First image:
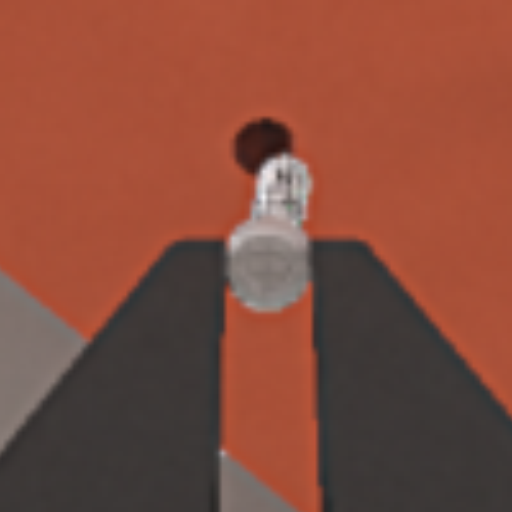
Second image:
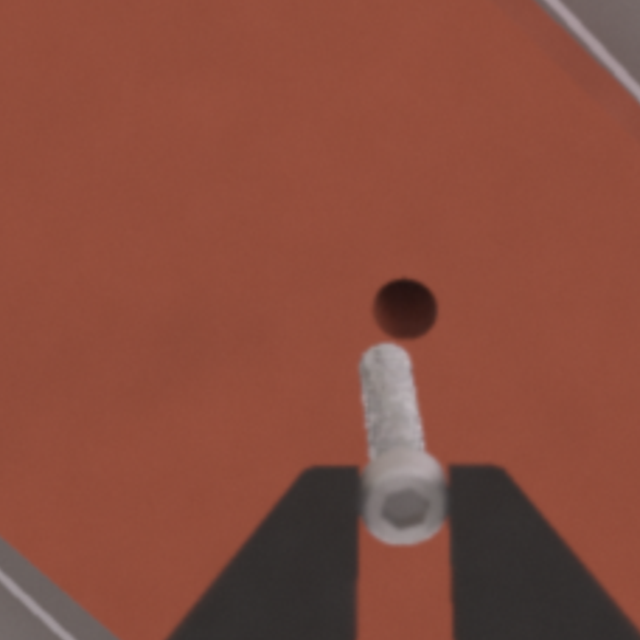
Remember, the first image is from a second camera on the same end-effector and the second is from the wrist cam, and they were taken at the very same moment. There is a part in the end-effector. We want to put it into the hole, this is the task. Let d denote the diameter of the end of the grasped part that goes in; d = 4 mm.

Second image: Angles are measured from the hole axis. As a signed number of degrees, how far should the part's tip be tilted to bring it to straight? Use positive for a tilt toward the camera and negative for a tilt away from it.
-5°

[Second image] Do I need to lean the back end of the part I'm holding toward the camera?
Yes.

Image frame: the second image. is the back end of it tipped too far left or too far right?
right

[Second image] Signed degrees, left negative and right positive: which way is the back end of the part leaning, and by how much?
+8°

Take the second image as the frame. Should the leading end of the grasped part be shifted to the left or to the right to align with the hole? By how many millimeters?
0.9 mm right

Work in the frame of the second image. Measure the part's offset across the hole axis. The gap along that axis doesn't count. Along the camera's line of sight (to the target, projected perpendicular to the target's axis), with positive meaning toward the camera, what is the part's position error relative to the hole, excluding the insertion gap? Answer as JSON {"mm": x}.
{"mm": -1.3}

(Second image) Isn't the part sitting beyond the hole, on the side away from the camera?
Yes
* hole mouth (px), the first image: (264, 148)
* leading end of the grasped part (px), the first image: (285, 179)
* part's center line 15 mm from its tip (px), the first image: (272, 243)
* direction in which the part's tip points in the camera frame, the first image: [0.06, -0.21, 0.97]
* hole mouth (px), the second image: (405, 309)
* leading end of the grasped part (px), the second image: (384, 365)
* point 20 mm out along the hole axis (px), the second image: (390, 409)
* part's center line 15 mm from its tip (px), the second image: (399, 466)
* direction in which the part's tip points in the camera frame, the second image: [-0.08, -0.40, 0.91]
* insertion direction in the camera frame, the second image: [0.05, -0.30, 0.95]
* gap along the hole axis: 8.9 mm
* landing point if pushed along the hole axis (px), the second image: (391, 323)
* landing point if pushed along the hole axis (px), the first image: (277, 134)

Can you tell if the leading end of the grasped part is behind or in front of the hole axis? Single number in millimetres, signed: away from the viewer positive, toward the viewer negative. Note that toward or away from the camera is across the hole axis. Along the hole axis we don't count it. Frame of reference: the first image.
-1.0

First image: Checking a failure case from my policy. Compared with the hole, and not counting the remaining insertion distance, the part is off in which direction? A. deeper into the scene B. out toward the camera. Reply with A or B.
B

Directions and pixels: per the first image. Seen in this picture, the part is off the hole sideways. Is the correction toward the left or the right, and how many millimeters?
Toward the left, 1.3 mm
